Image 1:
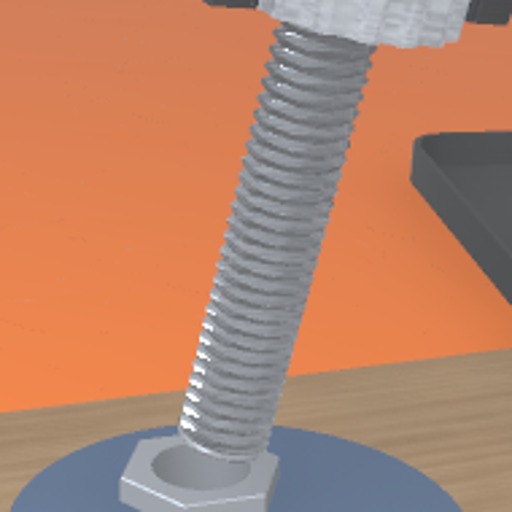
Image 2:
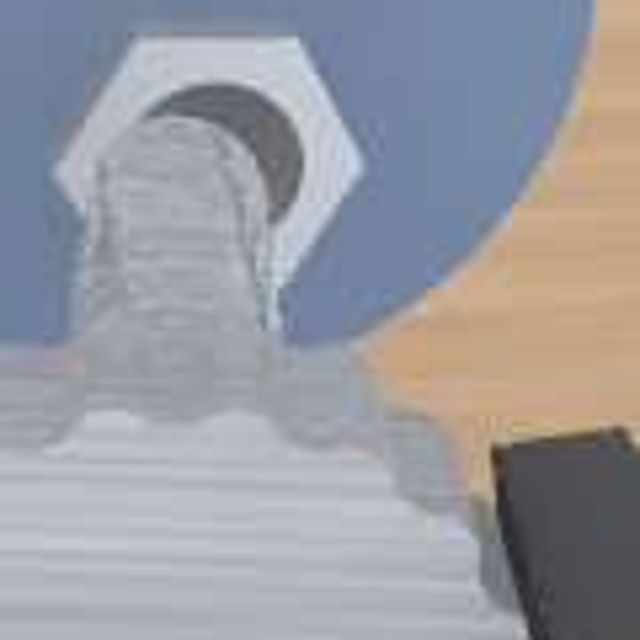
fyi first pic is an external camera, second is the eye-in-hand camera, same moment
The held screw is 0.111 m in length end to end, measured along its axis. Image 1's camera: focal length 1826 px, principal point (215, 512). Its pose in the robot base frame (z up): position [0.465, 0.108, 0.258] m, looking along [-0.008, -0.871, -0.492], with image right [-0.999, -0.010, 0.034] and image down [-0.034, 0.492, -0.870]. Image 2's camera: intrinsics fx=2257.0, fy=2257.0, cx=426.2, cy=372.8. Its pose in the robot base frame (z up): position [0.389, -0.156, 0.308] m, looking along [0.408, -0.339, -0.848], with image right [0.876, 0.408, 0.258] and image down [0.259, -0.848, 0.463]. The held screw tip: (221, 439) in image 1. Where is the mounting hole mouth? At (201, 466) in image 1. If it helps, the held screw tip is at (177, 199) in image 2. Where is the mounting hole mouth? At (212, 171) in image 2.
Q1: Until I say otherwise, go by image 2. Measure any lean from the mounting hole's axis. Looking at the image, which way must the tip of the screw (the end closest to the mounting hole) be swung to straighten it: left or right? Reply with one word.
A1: left
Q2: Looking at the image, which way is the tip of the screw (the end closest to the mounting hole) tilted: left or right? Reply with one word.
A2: right
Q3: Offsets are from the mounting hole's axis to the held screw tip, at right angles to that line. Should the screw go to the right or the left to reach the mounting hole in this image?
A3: The right
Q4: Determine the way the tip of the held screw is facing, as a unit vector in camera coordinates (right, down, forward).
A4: [-0.10, -0.39, 0.92]
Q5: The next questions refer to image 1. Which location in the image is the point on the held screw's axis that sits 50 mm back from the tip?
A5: (277, 221)
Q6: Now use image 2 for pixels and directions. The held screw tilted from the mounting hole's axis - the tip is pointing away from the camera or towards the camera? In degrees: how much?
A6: Away, 8°
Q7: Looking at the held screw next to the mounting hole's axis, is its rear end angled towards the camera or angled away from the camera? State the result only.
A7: Towards
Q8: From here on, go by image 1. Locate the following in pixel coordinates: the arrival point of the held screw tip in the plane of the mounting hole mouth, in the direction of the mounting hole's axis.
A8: (220, 461)
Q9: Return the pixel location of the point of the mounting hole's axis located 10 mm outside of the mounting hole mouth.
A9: (202, 423)
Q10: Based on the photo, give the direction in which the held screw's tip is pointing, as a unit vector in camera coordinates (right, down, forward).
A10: [-0.22, 0.84, 0.50]
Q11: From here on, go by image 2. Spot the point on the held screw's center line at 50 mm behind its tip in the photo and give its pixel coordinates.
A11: (175, 376)
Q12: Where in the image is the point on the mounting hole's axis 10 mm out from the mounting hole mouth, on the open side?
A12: (228, 206)
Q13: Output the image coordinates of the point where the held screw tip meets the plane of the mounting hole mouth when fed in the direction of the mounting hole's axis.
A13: (169, 180)
